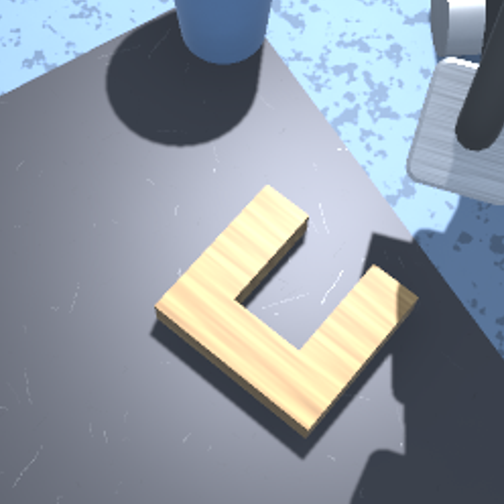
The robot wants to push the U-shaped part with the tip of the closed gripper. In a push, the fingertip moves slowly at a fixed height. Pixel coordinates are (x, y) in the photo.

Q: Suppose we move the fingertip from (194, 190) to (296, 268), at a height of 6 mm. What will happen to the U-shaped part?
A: It slides, and turns clockwise by about 20° (seen from above).
